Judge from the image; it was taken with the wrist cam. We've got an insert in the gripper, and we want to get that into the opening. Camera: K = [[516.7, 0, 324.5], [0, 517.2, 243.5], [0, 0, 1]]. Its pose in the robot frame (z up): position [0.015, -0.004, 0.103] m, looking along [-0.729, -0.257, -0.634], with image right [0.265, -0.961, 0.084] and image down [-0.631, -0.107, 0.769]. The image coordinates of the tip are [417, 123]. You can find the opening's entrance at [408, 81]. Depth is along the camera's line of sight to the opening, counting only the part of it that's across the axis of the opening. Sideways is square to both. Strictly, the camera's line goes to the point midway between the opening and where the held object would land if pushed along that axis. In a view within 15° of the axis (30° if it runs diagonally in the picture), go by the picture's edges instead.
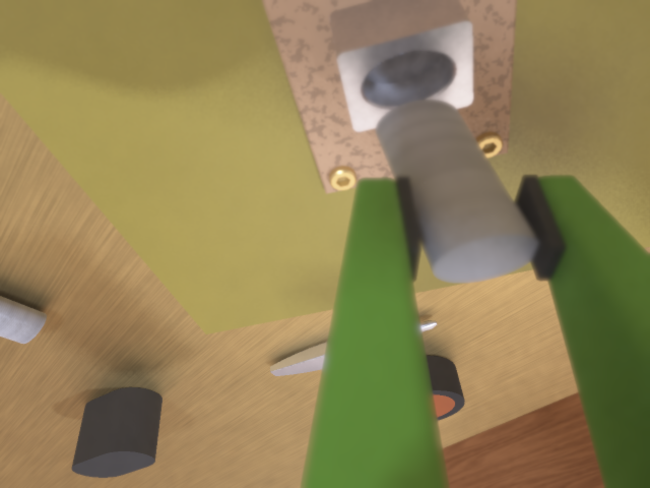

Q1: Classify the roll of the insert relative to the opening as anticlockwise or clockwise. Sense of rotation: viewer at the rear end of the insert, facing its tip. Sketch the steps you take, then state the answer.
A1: Across its tip, its midline runs from [376, 129] to [458, 118]
Matched to the opening, that would run from [376, 136] to [458, 111]
So it's rolled about 12° clockwise
Answer: Clockwise

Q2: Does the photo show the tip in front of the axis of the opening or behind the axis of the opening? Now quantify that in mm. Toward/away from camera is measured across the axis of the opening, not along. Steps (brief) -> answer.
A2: Tip at [417, 123], opening at [408, 81]
Gap along the axis ≈ 5.5 mm
Pushed straight in, it lands at [411, 105]
Its miss has a component of 24.3 px away from the viewer
Scale that way ≈ 4.41 px/mm
Offset = 24.3 / 4.41 = 5.5 mm
Answer: Behind, 5.5 mm

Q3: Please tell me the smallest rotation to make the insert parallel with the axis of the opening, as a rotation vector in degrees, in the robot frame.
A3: [-5, -3, 0]

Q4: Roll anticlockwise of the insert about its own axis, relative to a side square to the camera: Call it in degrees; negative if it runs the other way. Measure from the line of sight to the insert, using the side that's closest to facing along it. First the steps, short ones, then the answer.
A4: Across its tip, its midline runs from [376, 129] to [458, 118]
Square to the camera, that would run from [379, 144] to [456, 102]
So it's rolled about 27° clockwise
Answer: -27

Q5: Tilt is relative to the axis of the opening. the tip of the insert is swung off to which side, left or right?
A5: left

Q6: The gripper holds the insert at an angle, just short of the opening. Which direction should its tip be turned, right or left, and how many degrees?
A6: Right, 6 degrees

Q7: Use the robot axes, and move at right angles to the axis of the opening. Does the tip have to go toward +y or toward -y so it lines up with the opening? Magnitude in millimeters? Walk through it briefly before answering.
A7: Move to the right ≈ 0.8 mm, along [0.61, -0.79, 0.00]
Move away from the viewer ≈ -5.5 mm, along [-0.79, -0.61, 0.00]
y: 0.8 × -0.79 + -5.5 × -0.61 = 2.7 mm
Answer: +y, 2.7 mm

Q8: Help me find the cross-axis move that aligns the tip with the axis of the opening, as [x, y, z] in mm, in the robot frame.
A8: [4.8, 2.7, 0.0]

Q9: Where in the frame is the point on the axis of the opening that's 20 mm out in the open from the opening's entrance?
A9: [432, 153]

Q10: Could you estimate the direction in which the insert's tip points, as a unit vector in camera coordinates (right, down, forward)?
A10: [-0.18, -0.74, 0.65]

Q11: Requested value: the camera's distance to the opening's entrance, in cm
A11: 10.0 cm

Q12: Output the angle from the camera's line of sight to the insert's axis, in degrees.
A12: 41 degrees

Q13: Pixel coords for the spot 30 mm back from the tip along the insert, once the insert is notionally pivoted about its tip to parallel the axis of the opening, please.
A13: [457, 251]

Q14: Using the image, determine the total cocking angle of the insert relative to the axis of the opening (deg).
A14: 6 degrees
